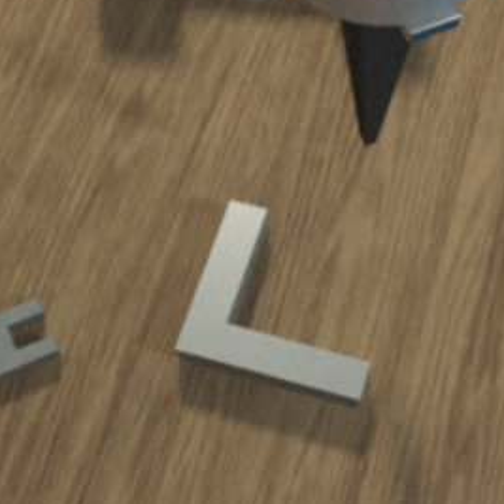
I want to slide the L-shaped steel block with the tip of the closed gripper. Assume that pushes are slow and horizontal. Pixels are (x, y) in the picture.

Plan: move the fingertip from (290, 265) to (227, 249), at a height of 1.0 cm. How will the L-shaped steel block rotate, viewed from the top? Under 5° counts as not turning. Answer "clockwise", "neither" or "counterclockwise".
counterclockwise
